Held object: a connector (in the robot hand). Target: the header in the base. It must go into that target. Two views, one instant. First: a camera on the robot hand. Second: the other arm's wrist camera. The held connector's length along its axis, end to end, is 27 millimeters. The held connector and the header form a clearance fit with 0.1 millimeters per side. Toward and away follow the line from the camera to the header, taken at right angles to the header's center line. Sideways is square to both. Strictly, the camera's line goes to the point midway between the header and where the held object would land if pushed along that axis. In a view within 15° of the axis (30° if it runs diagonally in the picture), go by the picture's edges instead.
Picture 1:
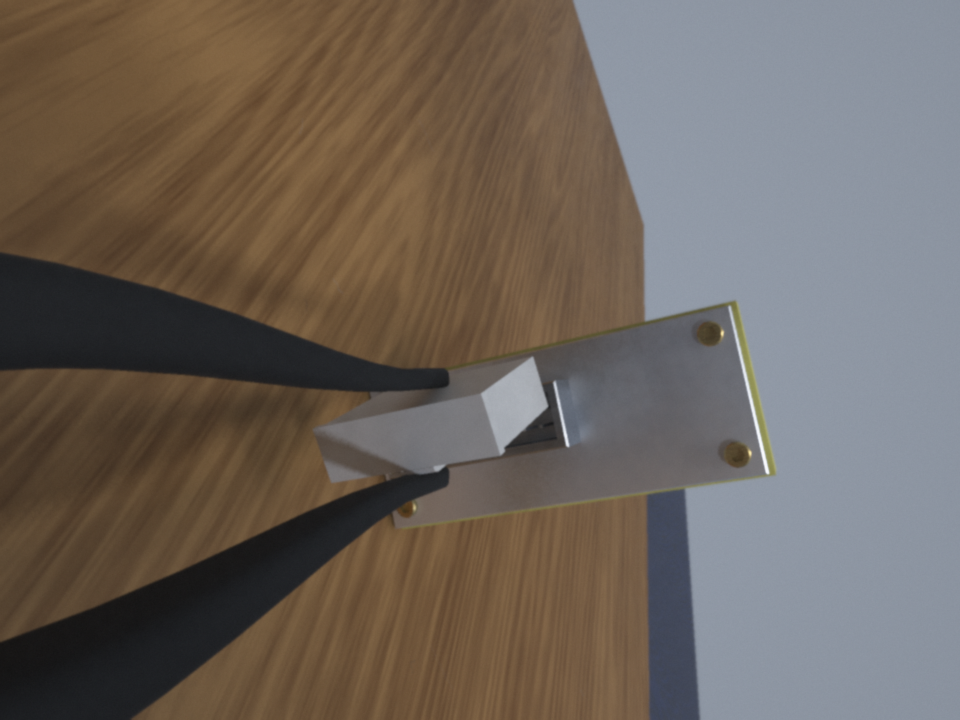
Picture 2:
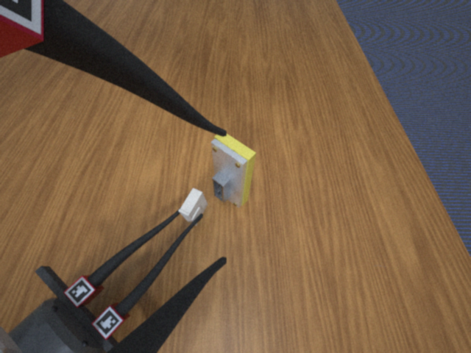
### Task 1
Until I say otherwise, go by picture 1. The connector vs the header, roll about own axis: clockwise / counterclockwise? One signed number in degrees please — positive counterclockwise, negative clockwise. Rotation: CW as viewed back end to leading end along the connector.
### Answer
0
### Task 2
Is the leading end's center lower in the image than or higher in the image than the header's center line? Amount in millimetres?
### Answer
7.9 mm higher
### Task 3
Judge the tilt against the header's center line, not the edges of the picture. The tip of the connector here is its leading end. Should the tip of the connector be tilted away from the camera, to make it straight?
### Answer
Yes
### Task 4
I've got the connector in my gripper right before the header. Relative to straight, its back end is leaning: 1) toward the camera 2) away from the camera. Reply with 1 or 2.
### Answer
2
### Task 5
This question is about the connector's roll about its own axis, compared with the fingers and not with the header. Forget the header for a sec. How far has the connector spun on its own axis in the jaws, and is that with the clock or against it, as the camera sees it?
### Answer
12 degrees against the clock
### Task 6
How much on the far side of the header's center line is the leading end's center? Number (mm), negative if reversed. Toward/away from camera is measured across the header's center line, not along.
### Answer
-5.5
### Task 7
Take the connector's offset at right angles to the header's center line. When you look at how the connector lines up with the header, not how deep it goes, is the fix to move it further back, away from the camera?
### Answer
Yes
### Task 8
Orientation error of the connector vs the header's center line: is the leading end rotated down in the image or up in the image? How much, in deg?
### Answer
14 degrees up
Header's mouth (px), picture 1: [480, 429]
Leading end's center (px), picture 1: [464, 397]
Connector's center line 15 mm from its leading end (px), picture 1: [432, 419]
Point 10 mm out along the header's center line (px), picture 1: [464, 433]
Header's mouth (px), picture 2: [218, 191]
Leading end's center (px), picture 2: [201, 196]
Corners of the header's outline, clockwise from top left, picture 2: [213, 180], [221, 186], [222, 201], [215, 195]
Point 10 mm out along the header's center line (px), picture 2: [212, 197]
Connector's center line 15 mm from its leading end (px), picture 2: [193, 208]
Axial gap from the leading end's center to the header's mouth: 18.7 mm
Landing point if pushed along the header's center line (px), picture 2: [212, 185]
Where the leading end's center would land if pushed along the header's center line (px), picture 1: [495, 393]
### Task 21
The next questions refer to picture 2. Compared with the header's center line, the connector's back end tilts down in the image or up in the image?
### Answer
Down
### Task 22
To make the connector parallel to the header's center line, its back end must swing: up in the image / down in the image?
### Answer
Up
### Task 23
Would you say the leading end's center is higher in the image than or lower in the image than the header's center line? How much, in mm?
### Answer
9.3 mm higher
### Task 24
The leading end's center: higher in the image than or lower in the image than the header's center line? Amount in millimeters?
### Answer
9.3 mm higher
